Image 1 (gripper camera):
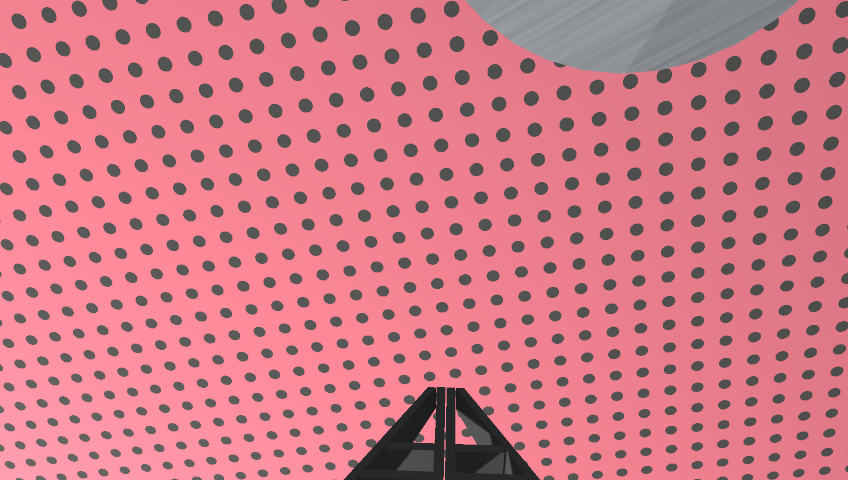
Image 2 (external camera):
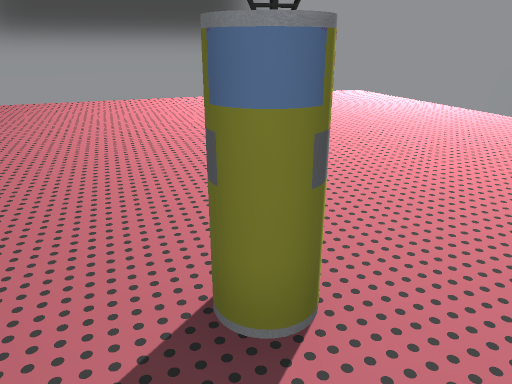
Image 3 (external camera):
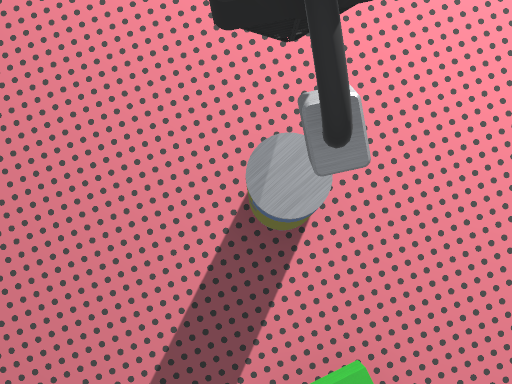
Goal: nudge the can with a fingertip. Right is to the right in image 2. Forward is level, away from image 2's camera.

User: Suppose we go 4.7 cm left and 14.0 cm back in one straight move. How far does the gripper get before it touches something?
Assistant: About 6.6 cm
